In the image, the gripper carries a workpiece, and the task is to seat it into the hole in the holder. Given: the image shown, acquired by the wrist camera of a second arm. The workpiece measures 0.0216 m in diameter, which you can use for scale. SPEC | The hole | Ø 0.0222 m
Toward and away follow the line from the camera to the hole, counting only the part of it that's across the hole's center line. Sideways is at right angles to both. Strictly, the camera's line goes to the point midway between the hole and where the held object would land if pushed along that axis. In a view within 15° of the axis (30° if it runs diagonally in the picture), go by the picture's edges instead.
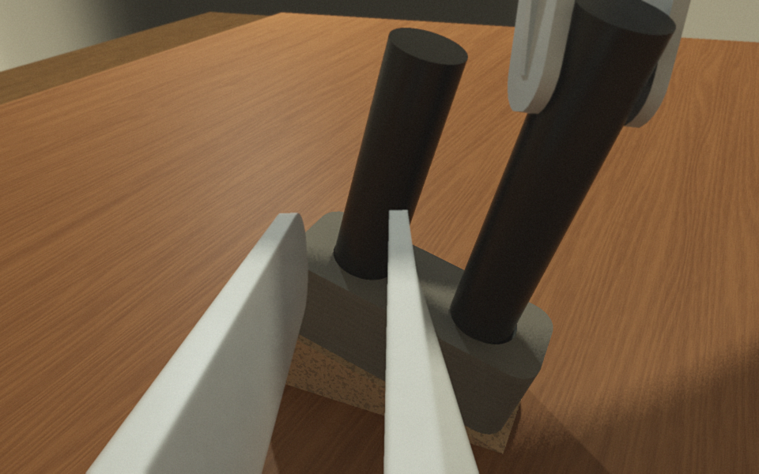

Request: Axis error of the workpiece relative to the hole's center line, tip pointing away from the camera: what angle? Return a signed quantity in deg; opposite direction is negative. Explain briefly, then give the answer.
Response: If it were straight, the workpiece would be seen about 49° from end-on
It's seen about 44° from end-on
Its back end leans 49 - 44 = 5° nearer to the camera, so its tip points further from the camera
=> 5
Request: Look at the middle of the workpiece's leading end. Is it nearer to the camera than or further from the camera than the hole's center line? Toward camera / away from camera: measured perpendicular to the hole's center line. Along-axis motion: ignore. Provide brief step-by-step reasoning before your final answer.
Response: Tip at (482, 315), hole at (485, 317)
Gap along the axis ≈ 1.9 mm
Pushed straight in, it lands at (480, 319)
Its miss has a component of 3.2 px nearer to the camera
Scale that way ≈ 2.03 px/mm
Offset = 3.2 / 2.03 = 1.6 mm
=> Nearer
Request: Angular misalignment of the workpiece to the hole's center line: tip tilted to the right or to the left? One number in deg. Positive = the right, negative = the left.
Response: 1
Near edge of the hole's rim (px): (474, 338)
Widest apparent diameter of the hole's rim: 69 px
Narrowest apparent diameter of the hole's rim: 44 px
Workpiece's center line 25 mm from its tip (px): (507, 261)
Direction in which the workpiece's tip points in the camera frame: [-0.18, 0.71, 0.68]
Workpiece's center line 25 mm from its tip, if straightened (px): (511, 258)
